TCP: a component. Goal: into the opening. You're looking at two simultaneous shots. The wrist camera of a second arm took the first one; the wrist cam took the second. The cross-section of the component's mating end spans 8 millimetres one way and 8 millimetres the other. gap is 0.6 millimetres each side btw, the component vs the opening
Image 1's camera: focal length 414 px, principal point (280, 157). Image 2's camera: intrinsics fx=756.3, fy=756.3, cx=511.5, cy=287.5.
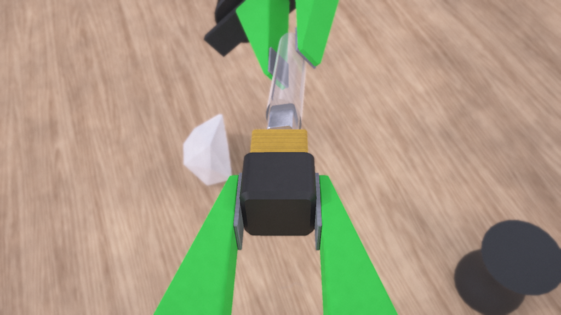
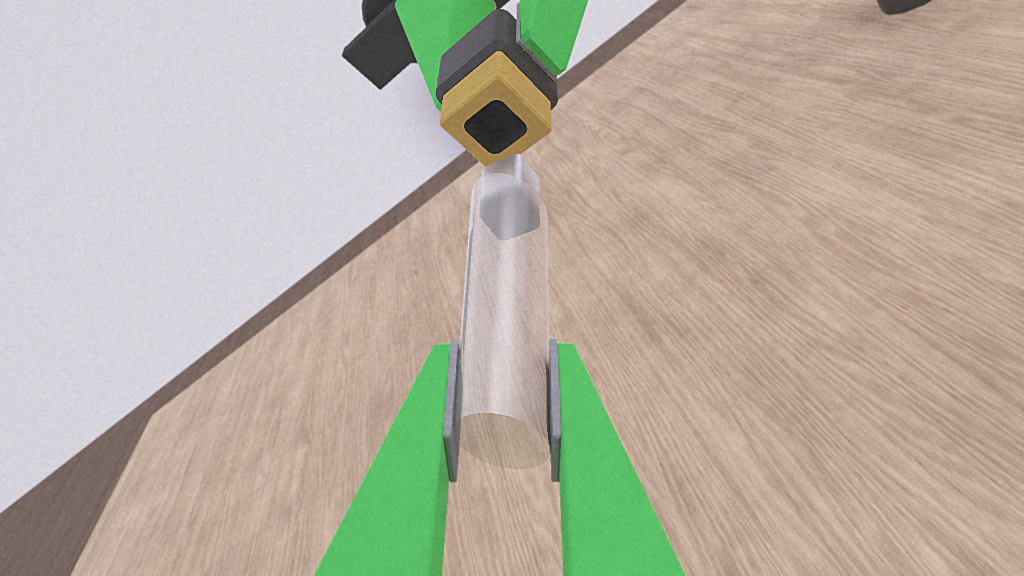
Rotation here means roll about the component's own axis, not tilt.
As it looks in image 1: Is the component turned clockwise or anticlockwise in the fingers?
Clockwise
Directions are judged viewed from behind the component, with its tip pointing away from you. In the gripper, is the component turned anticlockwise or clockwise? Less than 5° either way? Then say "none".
Anticlockwise
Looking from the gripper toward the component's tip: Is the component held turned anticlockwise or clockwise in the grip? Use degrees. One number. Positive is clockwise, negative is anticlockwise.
-29
